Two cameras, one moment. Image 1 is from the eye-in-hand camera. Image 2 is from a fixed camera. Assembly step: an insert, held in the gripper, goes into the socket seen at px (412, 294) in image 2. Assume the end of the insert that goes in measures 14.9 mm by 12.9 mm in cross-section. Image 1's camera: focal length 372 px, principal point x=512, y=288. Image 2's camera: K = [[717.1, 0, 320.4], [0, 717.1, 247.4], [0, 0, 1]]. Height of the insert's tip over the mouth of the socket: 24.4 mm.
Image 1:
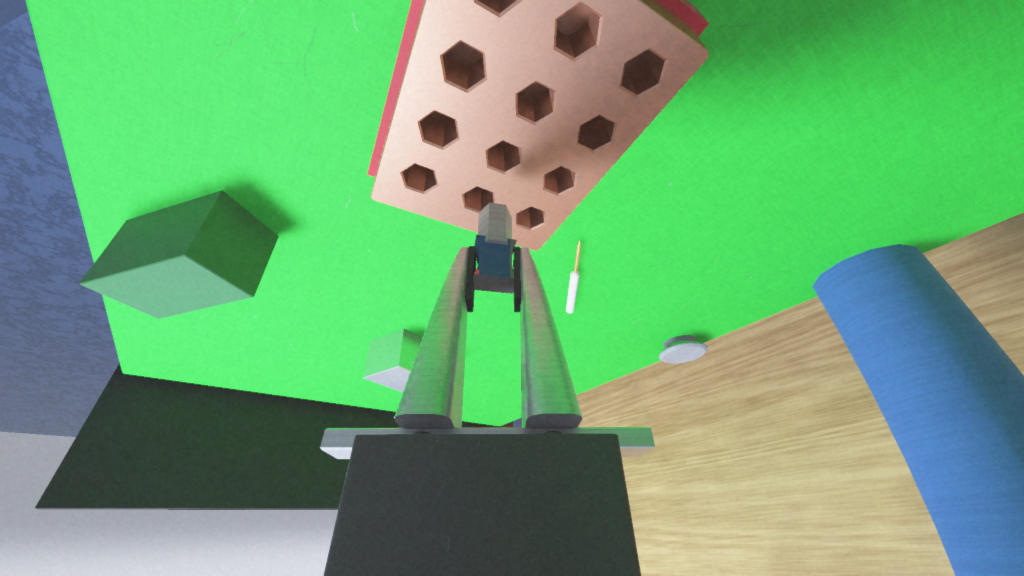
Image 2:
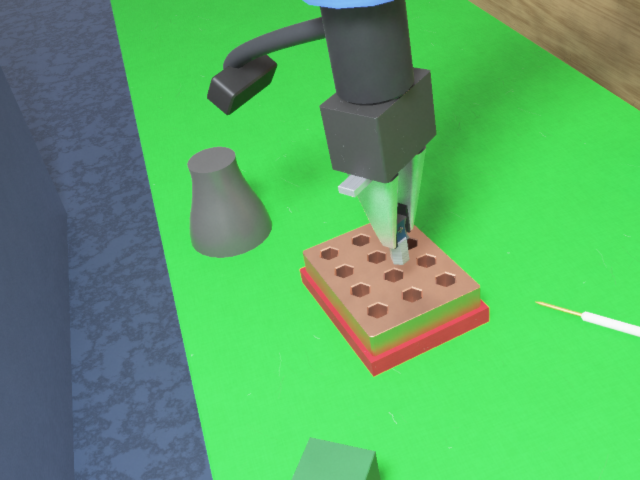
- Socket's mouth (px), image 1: x=479, y=200
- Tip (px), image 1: x=495, y=213
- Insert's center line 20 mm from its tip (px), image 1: x=494, y=247
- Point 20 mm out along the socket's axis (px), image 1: x=478, y=228
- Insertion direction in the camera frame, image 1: [-0.05, -0.83, 0.56]
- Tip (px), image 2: x=400, y=259
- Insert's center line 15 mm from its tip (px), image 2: x=398, y=244
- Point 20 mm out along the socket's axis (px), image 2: x=410, y=275
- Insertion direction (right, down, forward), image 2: [0.15, 0.78, 0.61]
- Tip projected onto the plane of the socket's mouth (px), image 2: x=402, y=282
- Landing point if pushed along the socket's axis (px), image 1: x=494, y=178

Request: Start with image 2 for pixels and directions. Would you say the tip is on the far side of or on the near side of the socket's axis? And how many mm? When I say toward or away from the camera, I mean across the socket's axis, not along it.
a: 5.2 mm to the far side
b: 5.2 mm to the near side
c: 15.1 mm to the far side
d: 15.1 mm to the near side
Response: c

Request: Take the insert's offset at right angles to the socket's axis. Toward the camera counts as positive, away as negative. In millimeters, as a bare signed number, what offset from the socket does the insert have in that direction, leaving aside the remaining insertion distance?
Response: -15.1

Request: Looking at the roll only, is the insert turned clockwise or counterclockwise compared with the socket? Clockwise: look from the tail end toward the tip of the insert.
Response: Counterclockwise

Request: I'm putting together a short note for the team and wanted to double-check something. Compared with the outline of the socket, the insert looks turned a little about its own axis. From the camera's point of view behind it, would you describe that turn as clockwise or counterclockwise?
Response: Counterclockwise

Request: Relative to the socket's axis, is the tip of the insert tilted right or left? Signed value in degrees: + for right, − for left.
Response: +2

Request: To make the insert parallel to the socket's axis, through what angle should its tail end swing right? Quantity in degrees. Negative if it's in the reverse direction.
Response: +2

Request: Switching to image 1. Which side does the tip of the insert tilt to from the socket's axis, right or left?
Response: Right
